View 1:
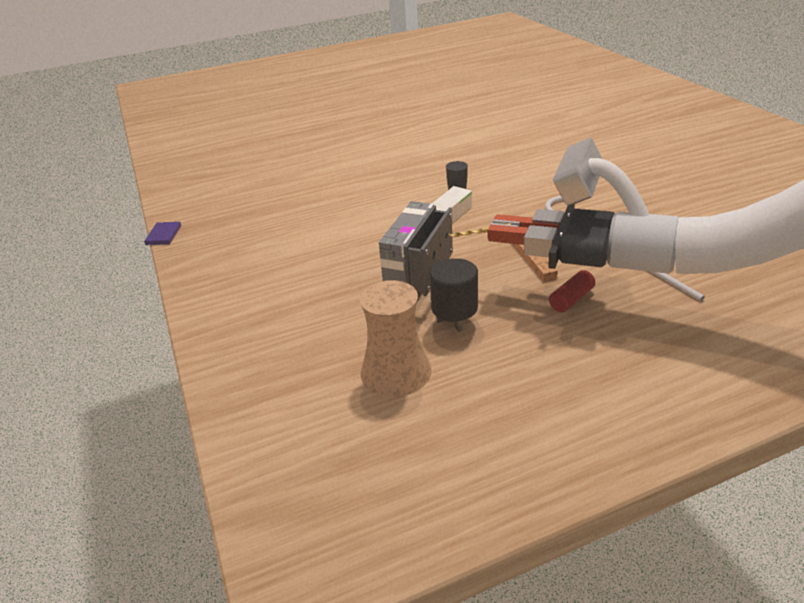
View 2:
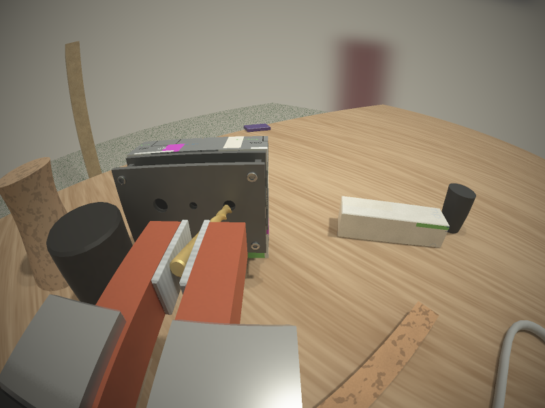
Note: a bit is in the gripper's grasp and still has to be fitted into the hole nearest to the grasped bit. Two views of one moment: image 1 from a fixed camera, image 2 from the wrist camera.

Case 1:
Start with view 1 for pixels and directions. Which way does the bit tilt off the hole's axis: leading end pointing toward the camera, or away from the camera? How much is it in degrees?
away, 12 degrees

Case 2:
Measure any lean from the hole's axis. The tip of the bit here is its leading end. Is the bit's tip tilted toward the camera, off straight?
No.

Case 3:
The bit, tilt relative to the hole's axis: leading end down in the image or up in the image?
down

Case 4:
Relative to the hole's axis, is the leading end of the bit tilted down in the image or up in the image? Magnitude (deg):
down, 15 degrees

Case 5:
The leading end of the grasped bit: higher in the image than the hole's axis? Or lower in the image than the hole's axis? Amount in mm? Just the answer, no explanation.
higher, 0.3 mm
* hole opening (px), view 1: (446, 235)
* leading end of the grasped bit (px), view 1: (450, 235)
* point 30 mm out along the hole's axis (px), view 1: (477, 240)
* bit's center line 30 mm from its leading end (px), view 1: (479, 231)
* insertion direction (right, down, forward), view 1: [-0.93, -0.17, 0.34]
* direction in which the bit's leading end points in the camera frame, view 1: [-0.84, 0.09, 0.53]
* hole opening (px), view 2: (229, 205)
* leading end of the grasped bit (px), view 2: (228, 208)
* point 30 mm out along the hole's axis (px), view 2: (218, 248)
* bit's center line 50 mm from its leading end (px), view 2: (192, 250)
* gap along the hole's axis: 3.3 mm
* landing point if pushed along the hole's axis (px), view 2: (229, 205)
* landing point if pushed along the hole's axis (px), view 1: (446, 235)
